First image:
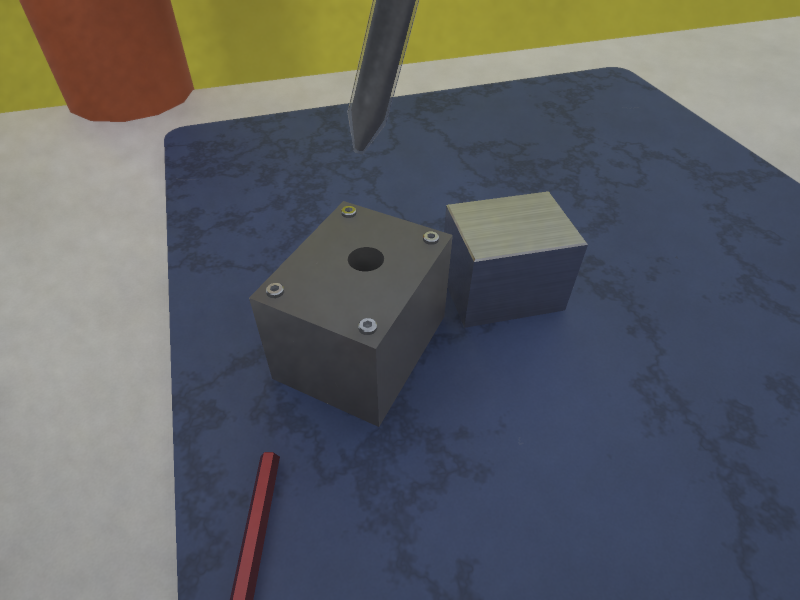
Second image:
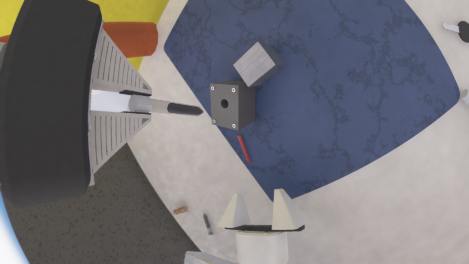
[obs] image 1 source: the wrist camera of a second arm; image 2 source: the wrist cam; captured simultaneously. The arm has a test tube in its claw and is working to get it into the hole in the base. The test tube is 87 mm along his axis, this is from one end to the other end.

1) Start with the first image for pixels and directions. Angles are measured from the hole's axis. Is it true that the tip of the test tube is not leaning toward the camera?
No
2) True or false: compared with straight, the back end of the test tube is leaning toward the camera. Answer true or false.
false
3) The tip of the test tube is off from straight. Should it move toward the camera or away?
away
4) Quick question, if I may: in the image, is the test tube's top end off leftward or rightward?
It is off 17° rightward.
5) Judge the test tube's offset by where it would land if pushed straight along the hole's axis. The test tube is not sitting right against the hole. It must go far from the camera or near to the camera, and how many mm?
Far from the camera, by 0.8 mm.
